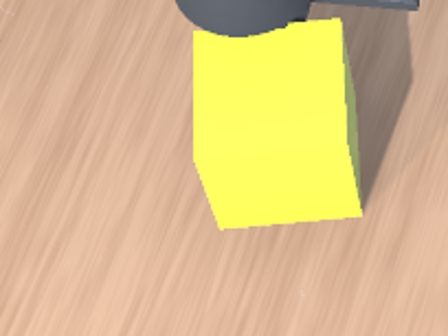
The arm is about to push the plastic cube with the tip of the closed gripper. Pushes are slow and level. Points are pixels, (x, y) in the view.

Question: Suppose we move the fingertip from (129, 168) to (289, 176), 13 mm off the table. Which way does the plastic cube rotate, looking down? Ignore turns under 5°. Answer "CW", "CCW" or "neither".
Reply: CCW
